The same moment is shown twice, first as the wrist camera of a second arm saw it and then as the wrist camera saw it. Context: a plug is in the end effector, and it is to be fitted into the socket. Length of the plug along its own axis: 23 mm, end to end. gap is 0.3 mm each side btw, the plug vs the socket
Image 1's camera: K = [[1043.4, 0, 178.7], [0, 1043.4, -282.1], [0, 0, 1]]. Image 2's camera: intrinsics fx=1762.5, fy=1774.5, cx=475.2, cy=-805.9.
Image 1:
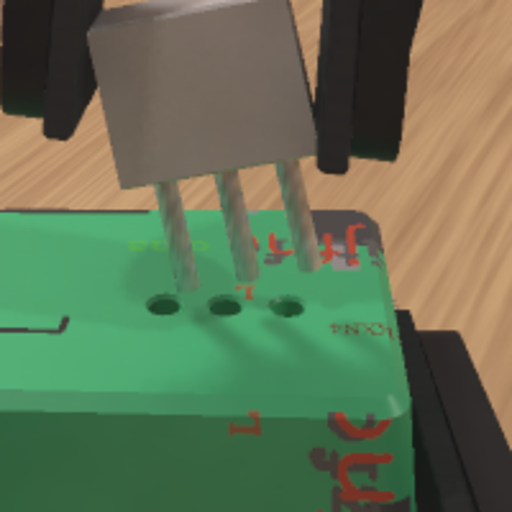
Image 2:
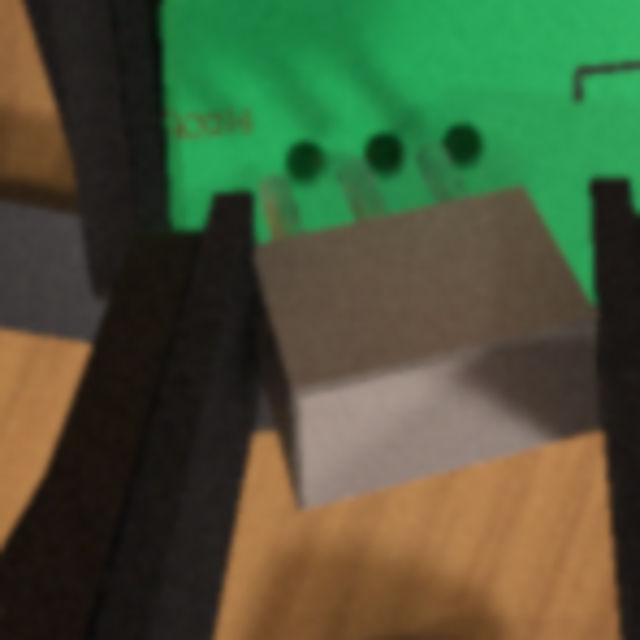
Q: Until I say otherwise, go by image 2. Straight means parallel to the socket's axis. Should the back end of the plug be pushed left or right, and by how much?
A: Left, 10°
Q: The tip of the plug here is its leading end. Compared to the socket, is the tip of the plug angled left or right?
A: Left.
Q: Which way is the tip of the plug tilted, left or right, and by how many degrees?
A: Left, 10 degrees
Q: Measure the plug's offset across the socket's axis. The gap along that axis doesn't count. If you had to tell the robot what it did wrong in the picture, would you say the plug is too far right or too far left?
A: I'd say it's too far left.
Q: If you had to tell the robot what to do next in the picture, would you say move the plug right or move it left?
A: I'd say move it right.
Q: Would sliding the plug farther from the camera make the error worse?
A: No
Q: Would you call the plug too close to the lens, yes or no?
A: Yes
